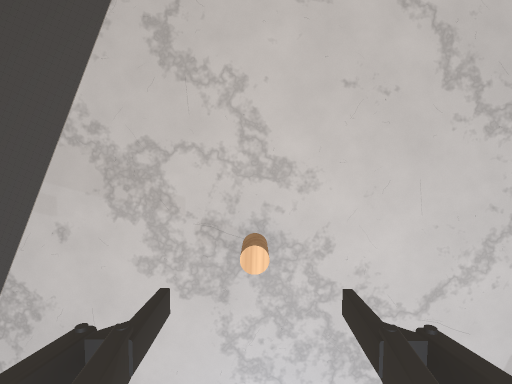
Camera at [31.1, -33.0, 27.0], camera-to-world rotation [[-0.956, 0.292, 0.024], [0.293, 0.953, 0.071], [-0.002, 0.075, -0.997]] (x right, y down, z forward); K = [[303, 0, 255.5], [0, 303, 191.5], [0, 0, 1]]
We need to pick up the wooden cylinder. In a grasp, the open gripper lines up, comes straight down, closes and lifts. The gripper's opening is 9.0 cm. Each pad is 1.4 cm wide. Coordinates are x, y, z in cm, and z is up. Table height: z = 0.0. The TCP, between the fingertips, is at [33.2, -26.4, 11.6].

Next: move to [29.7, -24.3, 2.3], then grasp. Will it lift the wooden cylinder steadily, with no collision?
No.
